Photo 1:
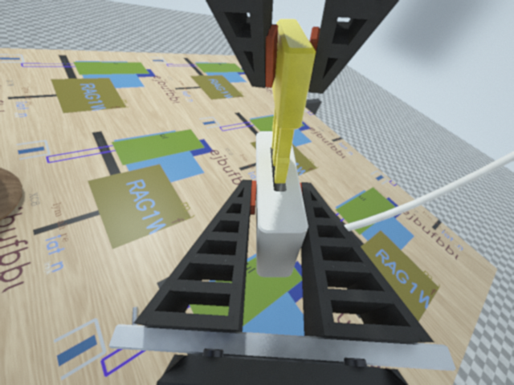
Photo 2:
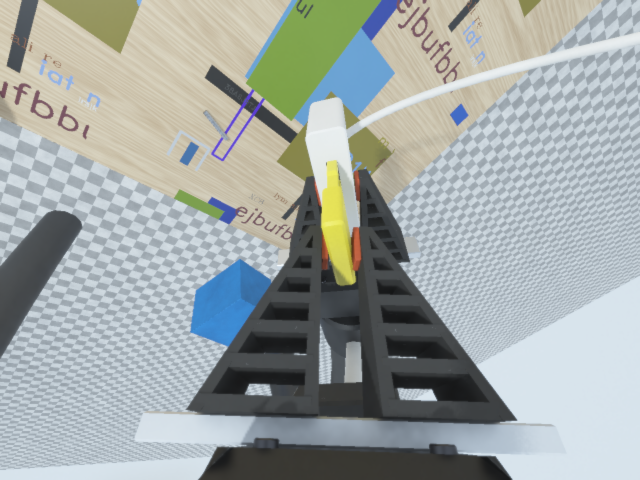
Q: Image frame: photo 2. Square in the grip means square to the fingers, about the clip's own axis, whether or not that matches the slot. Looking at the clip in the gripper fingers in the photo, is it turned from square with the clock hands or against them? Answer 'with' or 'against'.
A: against
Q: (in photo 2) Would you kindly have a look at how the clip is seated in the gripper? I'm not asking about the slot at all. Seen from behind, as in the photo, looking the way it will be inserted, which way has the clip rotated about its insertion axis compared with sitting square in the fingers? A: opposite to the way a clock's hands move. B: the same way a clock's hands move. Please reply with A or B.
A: A
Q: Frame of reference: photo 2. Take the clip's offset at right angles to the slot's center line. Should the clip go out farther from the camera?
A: Yes
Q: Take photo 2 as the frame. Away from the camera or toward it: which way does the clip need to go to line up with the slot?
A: away
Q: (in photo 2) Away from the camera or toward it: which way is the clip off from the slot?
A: toward
